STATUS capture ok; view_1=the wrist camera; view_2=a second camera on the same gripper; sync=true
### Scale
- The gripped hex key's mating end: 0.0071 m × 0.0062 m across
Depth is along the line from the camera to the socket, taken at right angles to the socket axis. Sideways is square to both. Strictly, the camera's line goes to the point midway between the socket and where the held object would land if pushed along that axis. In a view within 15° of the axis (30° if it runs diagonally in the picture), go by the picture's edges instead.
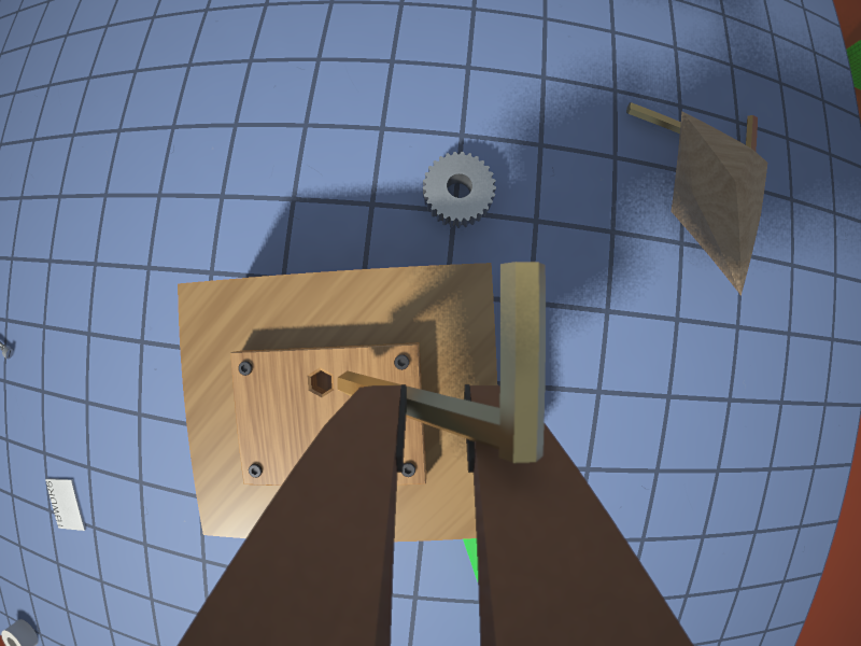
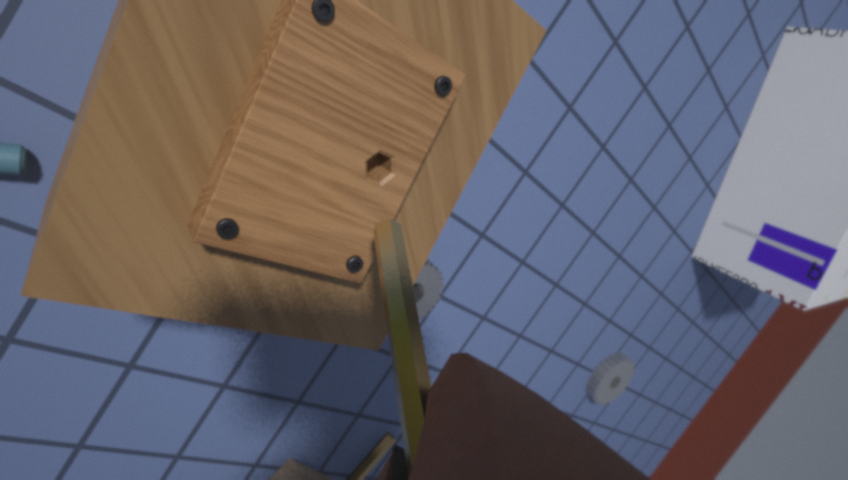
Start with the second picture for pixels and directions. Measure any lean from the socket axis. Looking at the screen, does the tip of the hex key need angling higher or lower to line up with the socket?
Lower
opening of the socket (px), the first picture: [320, 382]
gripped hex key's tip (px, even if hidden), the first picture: [346, 382]
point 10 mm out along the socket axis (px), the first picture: [313, 386]
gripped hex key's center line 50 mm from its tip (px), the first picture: [435, 410]
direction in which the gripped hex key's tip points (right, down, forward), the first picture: [-0.52, 0.00, 0.86]
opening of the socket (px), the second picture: [380, 168]
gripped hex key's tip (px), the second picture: [386, 226]
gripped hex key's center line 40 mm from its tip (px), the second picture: [413, 387]
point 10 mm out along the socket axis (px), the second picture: [398, 180]
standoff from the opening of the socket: 1.27 cm
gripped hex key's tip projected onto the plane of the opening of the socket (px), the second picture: [365, 208]
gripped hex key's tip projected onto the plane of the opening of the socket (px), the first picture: [354, 377]
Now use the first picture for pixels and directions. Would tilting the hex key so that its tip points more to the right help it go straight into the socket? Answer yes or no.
yes
